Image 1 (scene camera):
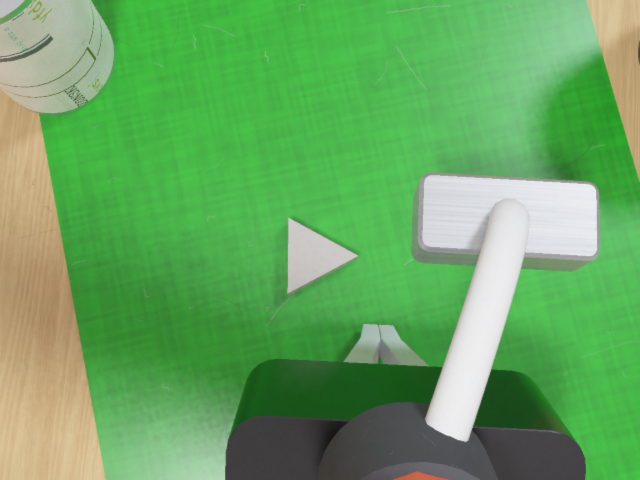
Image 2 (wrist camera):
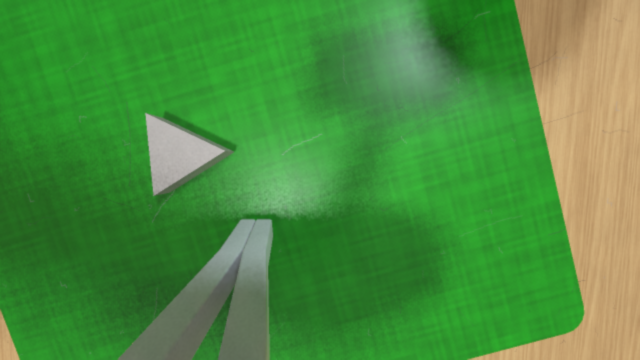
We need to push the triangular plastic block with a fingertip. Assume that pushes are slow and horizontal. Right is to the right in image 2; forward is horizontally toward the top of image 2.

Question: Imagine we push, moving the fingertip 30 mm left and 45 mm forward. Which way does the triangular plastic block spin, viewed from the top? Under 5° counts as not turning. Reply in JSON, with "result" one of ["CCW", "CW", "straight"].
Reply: {"result": "CCW"}

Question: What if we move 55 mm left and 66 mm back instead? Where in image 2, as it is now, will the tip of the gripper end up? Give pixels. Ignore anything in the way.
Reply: (156, 347)

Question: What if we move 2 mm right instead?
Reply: (260, 228)
